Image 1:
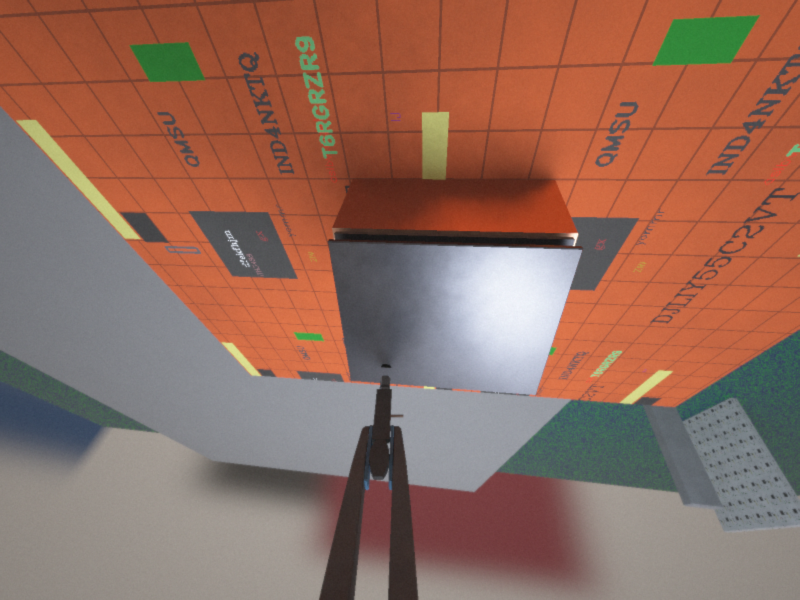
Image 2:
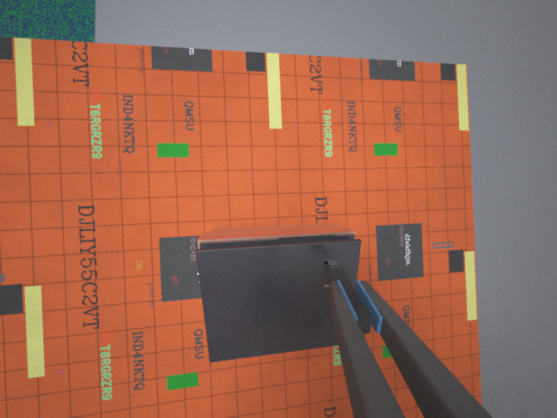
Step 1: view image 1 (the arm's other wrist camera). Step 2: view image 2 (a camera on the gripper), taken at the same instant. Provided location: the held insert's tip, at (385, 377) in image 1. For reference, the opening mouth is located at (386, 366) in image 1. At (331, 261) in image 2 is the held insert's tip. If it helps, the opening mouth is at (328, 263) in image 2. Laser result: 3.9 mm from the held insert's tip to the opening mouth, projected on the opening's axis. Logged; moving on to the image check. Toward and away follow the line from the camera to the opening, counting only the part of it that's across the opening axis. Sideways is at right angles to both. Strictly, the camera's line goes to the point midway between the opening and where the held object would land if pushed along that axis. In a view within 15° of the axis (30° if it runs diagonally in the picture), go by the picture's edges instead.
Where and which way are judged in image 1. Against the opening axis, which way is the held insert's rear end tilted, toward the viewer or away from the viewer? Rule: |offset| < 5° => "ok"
ok

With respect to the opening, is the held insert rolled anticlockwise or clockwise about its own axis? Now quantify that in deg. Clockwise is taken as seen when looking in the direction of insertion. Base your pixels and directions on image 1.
Unclear from this view: somewhere between 6° clockwise and 26° anticlockwise. A closer look or another angle would help.

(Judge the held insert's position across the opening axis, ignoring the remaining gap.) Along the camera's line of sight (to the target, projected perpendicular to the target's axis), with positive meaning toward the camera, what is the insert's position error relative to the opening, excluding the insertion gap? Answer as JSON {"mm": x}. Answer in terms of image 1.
{"mm": -3}

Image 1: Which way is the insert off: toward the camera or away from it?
Away from the camera, 3 mm.

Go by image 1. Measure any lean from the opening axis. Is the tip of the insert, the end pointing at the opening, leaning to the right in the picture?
No

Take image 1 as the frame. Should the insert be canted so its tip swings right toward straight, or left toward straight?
Right

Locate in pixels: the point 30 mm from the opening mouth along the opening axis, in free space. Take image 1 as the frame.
(373, 424)

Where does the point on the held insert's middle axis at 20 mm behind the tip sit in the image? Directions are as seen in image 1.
(382, 415)

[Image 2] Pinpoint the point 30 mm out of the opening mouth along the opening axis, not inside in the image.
(354, 300)

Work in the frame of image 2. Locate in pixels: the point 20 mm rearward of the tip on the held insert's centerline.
(342, 285)

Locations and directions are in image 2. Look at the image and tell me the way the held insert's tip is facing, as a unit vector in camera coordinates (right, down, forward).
[-0.03, -0.28, 0.96]

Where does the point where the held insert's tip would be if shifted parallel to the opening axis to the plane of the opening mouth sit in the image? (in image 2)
(328, 258)

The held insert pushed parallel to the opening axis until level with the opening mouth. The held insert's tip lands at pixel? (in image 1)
(386, 370)
